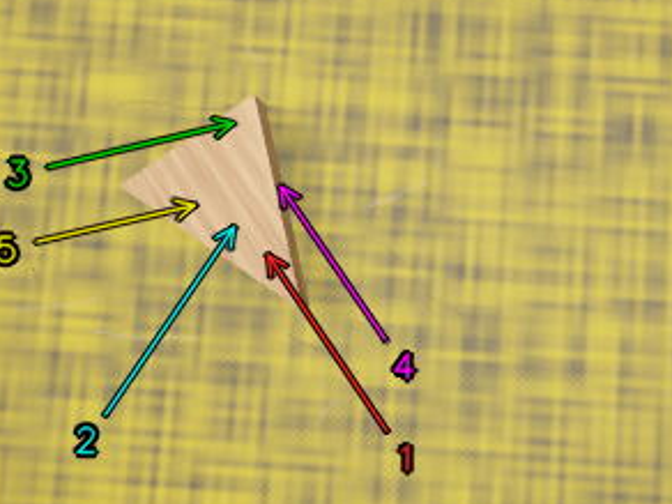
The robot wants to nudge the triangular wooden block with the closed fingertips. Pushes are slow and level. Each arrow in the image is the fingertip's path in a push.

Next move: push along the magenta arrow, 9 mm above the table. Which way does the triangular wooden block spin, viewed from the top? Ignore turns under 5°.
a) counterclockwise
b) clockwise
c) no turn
c
